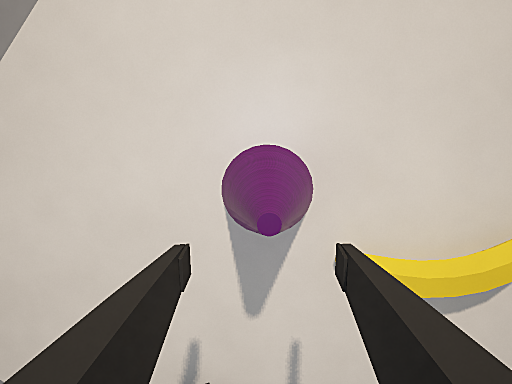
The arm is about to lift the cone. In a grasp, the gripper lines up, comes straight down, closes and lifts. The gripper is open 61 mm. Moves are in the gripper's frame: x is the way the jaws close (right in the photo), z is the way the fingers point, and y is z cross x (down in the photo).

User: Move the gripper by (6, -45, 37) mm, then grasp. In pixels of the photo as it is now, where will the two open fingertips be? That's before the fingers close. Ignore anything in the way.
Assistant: (213, 143) and (336, 142)

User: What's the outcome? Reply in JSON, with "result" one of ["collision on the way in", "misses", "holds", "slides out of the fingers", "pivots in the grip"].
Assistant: {"result": "misses"}
